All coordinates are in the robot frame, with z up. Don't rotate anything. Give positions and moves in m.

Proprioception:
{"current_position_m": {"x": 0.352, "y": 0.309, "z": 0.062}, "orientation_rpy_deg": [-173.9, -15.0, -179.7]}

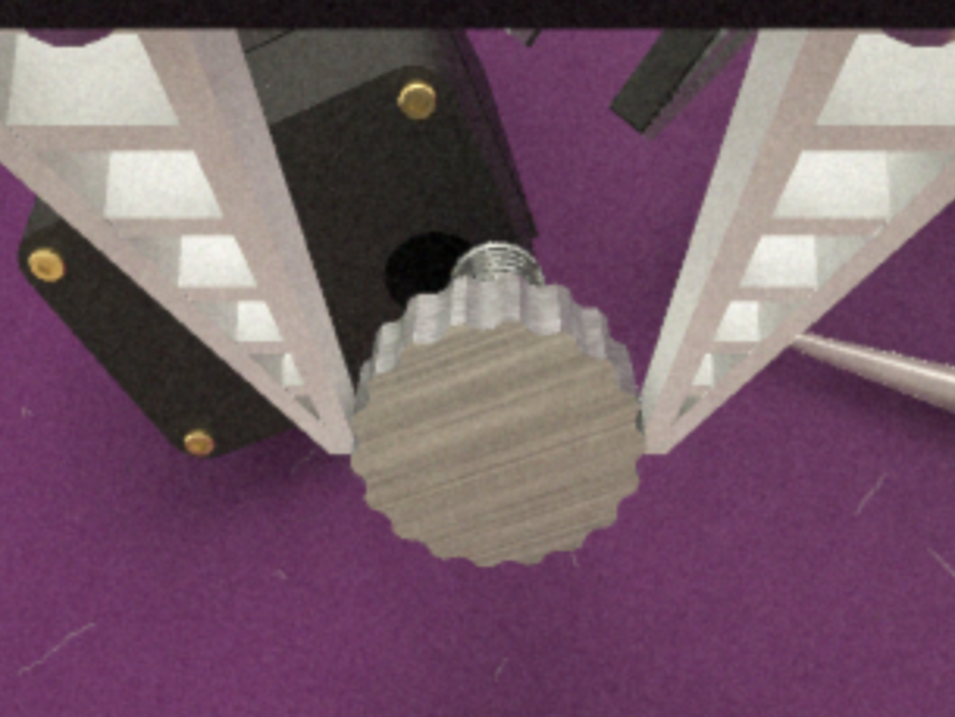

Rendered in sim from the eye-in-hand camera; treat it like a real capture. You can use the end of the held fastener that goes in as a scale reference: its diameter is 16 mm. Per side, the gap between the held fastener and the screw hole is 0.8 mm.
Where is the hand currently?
{"x": 0.352, "y": 0.309, "z": 0.062}
